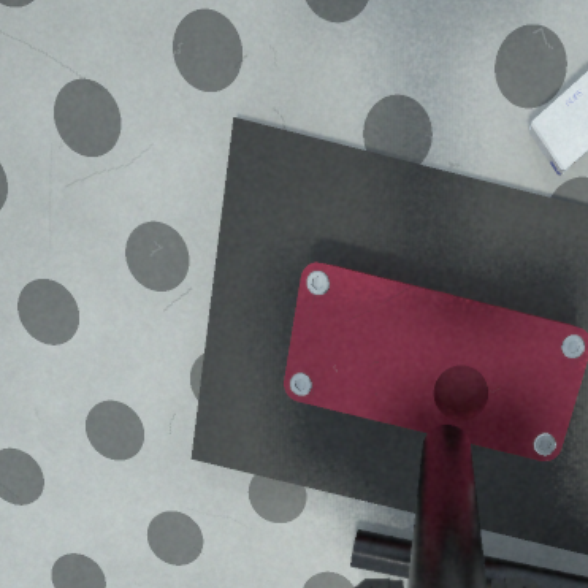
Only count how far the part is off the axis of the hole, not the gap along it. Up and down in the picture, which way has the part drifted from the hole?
Down
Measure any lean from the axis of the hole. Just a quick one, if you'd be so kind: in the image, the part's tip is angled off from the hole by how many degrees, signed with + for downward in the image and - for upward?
-4°
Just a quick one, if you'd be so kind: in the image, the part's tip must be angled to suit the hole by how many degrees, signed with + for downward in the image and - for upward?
+4°
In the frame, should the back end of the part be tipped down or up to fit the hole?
up
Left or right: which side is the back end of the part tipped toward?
Right
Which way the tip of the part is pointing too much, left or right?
It points too much to the left.
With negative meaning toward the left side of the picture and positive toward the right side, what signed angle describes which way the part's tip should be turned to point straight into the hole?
+2°
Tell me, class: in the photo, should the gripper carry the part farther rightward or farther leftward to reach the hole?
It should carry it farther rightward.
